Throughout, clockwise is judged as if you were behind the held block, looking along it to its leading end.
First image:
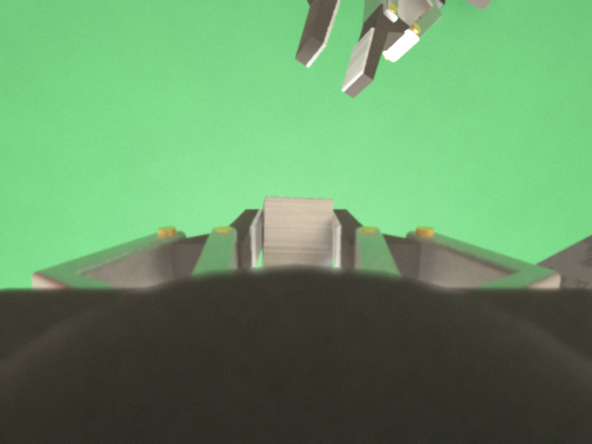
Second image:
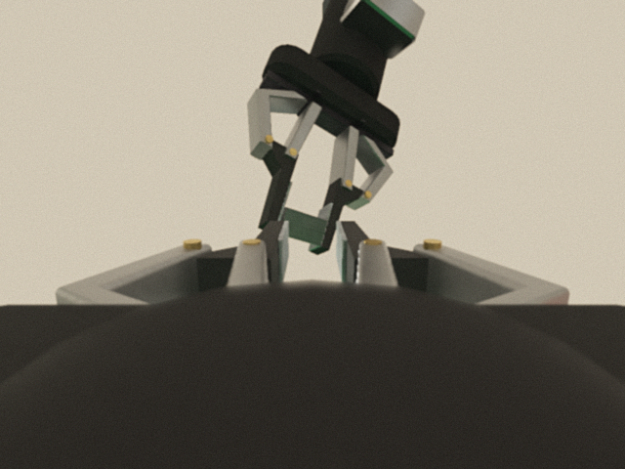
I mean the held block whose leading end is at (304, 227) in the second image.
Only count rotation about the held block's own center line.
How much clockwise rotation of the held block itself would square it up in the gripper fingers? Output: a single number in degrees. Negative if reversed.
-8.1
